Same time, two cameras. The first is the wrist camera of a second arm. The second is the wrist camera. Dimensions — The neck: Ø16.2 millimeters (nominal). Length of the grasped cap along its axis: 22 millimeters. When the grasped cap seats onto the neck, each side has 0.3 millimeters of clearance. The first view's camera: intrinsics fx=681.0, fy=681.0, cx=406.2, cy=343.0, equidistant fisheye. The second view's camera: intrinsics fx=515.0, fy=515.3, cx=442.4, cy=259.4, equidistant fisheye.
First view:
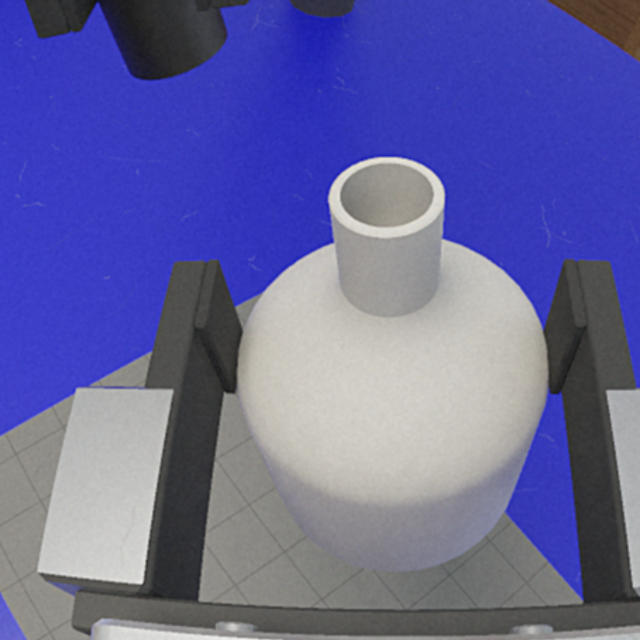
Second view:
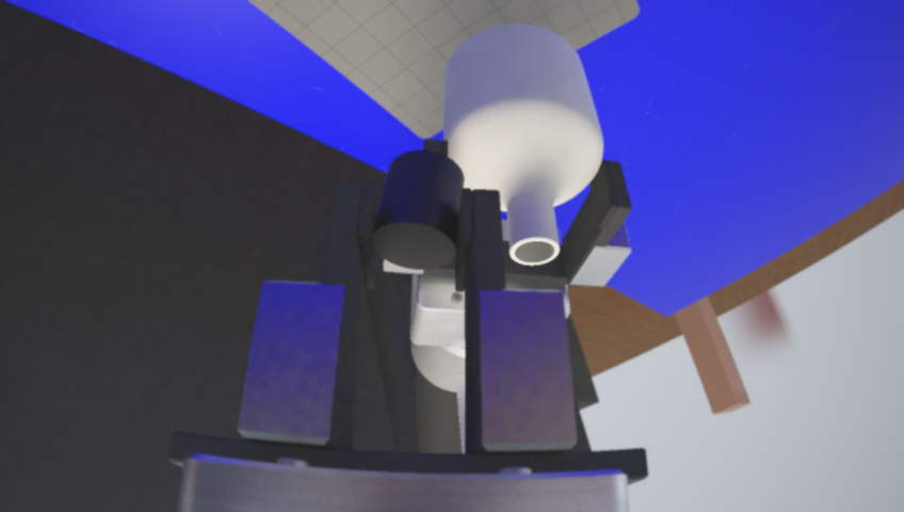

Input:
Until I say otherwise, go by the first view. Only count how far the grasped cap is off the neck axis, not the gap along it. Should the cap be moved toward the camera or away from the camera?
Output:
toward the camera
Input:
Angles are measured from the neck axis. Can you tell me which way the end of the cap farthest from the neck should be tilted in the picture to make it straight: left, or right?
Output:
Right
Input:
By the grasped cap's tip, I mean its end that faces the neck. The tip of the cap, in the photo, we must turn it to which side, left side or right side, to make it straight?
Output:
left
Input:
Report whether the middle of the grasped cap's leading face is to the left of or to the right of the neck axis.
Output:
left
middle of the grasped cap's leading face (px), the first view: (177, 49)
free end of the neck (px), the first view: (386, 193)
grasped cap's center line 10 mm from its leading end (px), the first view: (160, 4)
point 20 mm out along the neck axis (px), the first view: (382, 75)
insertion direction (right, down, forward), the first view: [0.00, 0.55, 0.83]
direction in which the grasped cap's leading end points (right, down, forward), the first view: [0.11, 0.54, 0.84]
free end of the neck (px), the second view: (534, 252)
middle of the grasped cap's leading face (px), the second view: (426, 175)
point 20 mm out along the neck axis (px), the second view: (539, 307)
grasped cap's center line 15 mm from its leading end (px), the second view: (417, 223)
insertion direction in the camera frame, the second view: [0.01, -0.85, 0.53]
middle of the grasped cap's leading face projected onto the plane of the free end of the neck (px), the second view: (426, 164)
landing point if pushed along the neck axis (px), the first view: (181, 66)
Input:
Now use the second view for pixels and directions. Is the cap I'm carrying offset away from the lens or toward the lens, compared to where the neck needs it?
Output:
It's offset toward the lens.
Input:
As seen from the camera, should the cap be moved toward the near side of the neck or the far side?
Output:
far
